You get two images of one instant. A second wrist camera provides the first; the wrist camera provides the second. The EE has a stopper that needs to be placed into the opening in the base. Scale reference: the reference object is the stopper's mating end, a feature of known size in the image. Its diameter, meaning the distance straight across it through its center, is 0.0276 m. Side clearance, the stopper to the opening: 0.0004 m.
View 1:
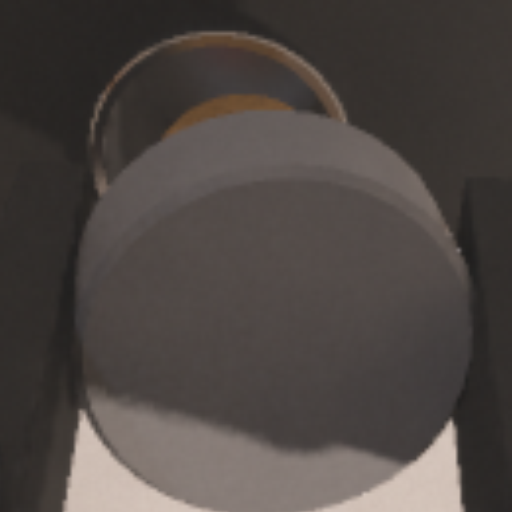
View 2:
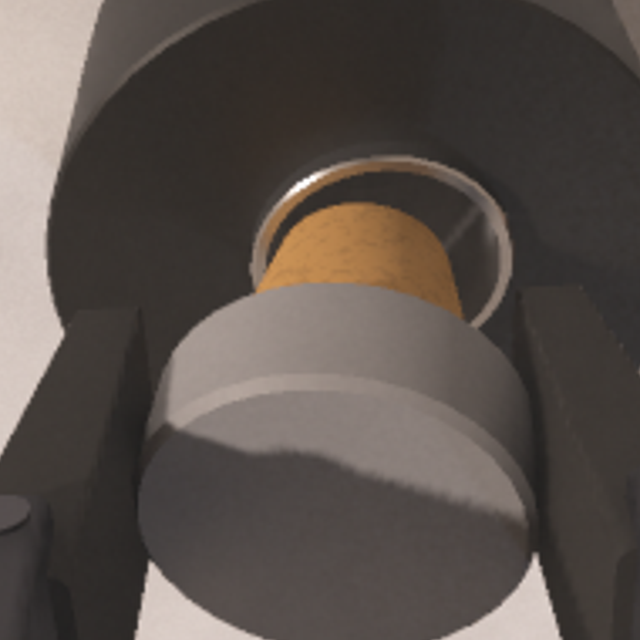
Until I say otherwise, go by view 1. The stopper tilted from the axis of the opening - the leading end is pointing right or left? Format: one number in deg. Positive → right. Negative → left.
-7
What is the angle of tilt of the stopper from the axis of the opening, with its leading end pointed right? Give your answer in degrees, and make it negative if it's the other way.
-7
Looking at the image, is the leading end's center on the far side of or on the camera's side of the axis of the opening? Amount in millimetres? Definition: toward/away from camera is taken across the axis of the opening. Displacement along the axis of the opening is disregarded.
Far side, 0.9 mm
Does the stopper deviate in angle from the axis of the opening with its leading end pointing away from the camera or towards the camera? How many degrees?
0 degrees
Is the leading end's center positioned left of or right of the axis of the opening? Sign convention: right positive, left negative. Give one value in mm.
2.6
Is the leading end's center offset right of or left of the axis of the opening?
Right
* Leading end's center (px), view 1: (239, 176)
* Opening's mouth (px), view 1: (219, 158)
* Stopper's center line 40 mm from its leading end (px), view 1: (279, 355)
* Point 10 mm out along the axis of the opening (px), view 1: (215, 192)
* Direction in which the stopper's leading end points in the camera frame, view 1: [-0.09, -0.40, 0.91]
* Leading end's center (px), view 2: (362, 276)
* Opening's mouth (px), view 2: (383, 270)
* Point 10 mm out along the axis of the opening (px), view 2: (388, 323)
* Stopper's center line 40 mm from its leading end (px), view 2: (330, 533)
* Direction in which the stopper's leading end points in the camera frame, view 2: [0.11, -0.63, 0.76]
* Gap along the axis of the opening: 2.5 mm
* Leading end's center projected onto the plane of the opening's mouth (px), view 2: (361, 264)
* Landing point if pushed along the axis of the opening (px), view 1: (240, 167)
